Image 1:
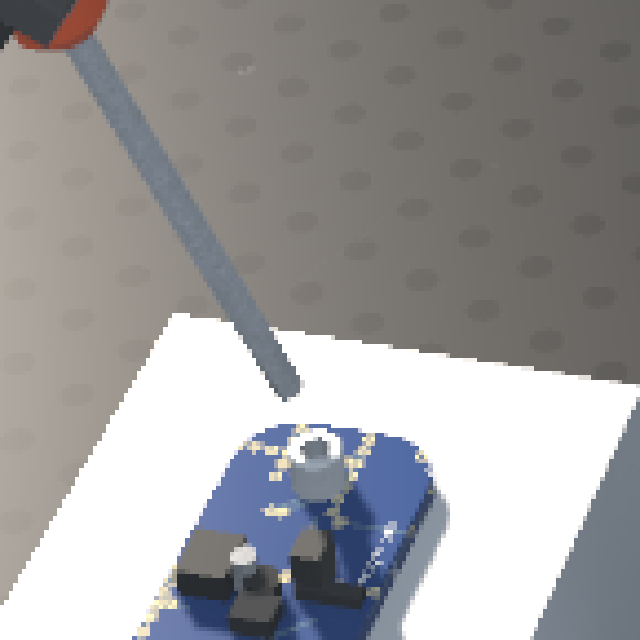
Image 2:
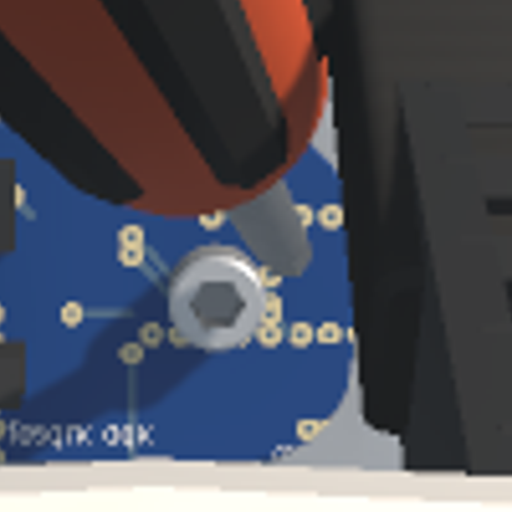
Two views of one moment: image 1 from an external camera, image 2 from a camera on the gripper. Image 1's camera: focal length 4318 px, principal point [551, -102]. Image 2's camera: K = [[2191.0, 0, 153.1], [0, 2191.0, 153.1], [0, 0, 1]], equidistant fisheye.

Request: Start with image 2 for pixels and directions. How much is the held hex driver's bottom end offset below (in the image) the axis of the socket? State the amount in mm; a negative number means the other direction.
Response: -5

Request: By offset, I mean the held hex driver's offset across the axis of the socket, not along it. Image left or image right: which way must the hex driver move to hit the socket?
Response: Image left

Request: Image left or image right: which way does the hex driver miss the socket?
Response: Image right

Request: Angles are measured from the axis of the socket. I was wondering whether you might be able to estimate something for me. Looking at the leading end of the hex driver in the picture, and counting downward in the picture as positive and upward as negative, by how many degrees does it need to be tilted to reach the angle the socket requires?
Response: -17°

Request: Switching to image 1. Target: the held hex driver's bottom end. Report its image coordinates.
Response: [290, 391]

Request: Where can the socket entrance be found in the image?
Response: [315, 447]

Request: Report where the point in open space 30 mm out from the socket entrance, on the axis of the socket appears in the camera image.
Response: [291, 275]

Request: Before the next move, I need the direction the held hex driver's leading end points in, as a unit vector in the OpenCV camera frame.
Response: [0.38, 0.74, 0.55]

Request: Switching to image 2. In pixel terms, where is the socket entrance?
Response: [217, 304]

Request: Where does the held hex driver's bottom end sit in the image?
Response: [286, 253]

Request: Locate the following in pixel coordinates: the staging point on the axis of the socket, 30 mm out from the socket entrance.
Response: [230, 392]

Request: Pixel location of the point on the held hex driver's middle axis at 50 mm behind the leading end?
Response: [226, 146]

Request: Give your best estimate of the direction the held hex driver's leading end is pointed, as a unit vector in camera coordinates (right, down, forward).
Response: [0.13, 0.16, 0.98]

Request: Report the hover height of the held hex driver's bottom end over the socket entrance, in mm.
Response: 5 mm

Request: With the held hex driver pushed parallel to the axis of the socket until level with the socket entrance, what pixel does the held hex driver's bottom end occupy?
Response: [283, 243]

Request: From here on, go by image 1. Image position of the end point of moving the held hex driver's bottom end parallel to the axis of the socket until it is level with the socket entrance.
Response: [294, 417]
